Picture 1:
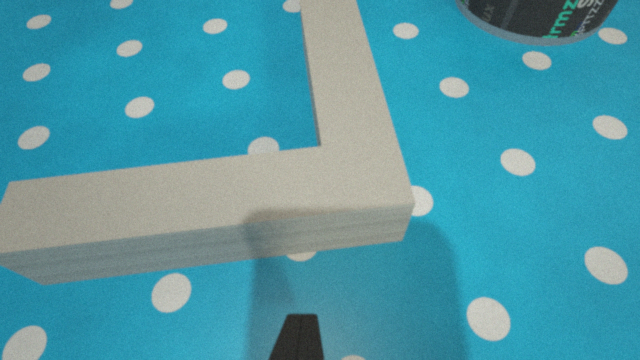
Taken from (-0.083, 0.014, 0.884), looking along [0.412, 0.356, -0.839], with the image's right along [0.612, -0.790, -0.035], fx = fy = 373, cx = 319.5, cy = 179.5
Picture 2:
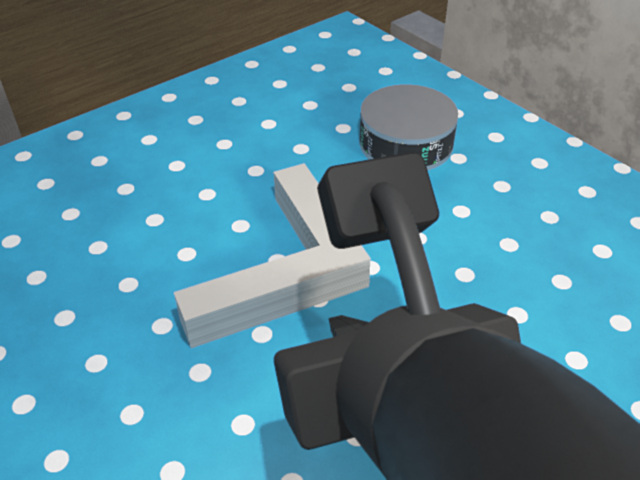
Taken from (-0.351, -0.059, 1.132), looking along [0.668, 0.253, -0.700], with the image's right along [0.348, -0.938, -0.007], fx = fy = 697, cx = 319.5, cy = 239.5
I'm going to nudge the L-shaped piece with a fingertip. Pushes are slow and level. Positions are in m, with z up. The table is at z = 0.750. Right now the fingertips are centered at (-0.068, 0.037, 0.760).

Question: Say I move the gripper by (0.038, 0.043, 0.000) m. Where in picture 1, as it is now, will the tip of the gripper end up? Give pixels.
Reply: (279, 175)

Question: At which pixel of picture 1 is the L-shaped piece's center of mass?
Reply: (273, 153)

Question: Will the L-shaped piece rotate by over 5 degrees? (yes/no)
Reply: no
